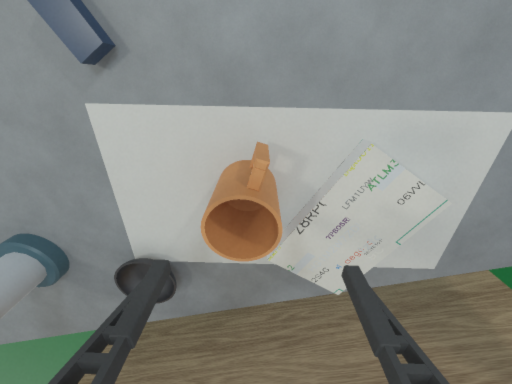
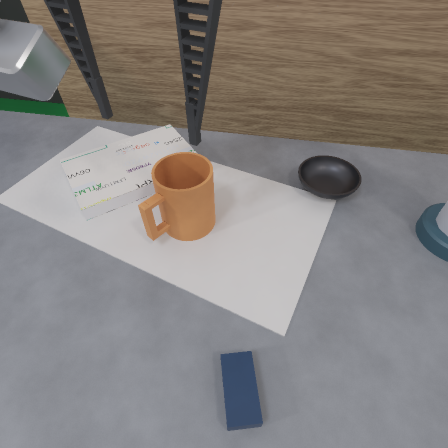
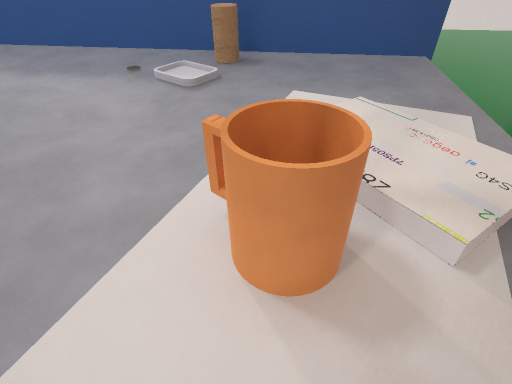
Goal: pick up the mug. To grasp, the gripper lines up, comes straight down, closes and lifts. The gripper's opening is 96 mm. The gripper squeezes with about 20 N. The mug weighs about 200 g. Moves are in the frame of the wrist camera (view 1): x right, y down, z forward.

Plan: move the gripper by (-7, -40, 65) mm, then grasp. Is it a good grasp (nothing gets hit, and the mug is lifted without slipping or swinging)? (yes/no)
no
